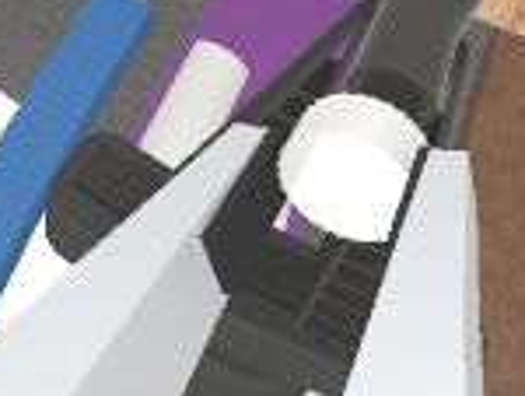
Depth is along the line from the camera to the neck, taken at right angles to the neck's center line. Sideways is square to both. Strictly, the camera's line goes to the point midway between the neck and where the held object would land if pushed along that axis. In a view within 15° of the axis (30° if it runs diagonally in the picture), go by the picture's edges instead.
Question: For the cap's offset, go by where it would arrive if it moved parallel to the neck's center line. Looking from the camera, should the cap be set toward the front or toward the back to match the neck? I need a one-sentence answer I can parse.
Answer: It should be set toward the front.

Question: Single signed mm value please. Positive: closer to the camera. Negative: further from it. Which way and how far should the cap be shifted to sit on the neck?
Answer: 2

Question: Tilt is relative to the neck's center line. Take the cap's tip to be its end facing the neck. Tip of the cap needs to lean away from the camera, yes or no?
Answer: No

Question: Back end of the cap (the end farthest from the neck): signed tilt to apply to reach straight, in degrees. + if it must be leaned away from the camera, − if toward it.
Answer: 12.2°

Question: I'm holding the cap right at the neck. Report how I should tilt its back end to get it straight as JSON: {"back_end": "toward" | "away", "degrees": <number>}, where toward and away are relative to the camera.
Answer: {"back_end": "away", "degrees": 12.2}

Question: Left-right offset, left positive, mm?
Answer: 1 mm

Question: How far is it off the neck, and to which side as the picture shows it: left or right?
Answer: 1 mm to the left

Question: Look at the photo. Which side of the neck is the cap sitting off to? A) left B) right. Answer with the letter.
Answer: A
